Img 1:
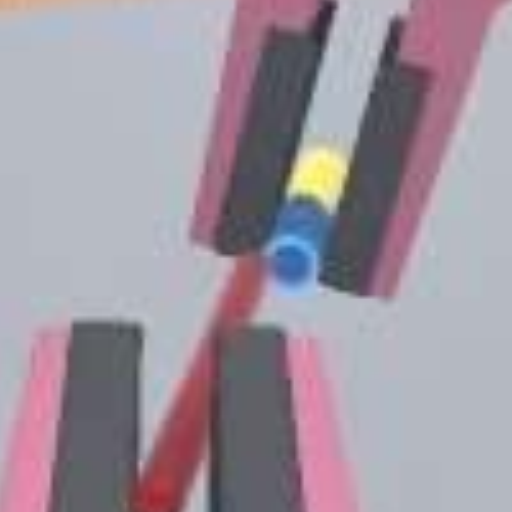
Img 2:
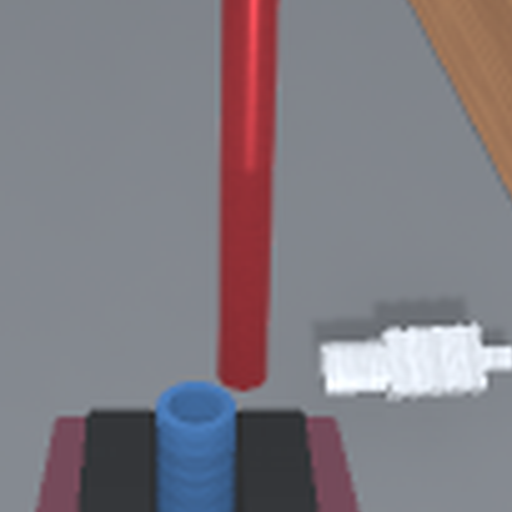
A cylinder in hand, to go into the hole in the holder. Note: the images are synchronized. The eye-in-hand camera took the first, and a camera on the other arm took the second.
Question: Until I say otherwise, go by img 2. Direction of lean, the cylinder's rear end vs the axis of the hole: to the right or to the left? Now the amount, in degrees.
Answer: 0°
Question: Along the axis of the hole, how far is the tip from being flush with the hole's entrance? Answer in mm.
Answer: 2.7 mm
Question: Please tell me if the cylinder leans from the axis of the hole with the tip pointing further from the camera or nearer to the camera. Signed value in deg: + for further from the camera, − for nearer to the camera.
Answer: 0
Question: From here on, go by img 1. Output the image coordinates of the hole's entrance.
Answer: (290, 264)
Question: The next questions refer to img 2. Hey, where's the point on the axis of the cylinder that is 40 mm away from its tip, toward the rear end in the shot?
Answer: (249, 49)
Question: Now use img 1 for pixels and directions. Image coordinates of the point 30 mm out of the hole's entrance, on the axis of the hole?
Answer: (263, 342)
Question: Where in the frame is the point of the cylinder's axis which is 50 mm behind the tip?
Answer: (193, 413)
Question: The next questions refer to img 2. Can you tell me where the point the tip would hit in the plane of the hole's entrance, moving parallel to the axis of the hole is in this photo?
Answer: (241, 398)
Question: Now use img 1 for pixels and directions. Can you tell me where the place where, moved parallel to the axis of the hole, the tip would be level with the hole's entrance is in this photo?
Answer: (255, 262)
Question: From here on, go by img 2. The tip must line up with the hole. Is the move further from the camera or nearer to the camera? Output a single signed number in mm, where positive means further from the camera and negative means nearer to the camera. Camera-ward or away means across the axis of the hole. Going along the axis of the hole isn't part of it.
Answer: -1.4
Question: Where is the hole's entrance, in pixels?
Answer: (196, 405)
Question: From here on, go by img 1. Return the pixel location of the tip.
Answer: (252, 268)
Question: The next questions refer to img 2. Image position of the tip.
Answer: (242, 379)
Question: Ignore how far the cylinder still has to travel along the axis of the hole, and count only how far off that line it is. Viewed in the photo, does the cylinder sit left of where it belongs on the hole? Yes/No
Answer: No
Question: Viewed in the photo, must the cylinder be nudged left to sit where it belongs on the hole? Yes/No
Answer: Yes
